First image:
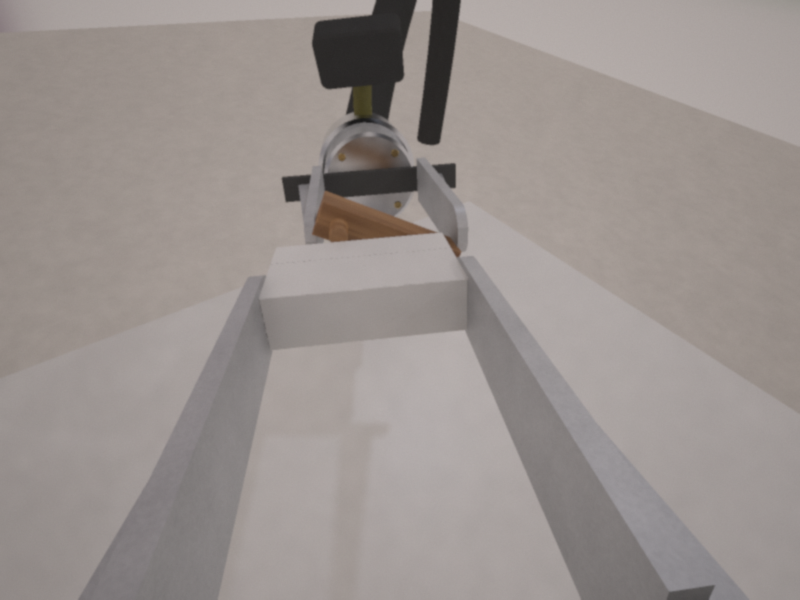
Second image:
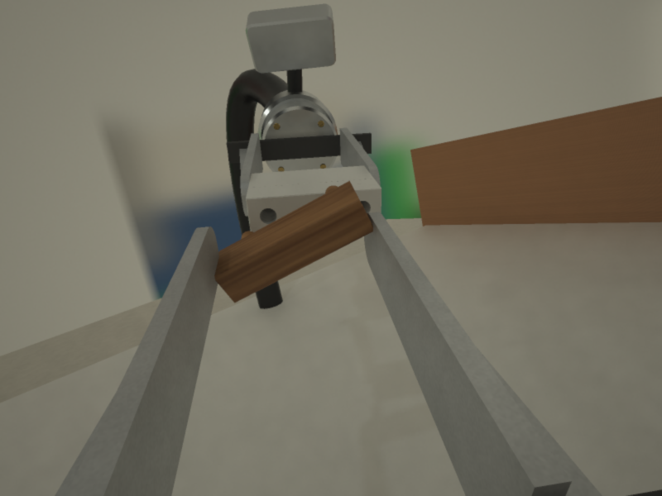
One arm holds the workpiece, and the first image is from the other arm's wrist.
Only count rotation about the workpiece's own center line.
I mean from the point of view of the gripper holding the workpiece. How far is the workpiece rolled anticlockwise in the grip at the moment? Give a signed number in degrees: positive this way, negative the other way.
25.4

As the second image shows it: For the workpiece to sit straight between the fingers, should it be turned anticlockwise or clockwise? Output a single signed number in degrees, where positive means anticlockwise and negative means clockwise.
-25.4

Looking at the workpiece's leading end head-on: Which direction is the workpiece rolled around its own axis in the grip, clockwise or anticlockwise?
clockwise
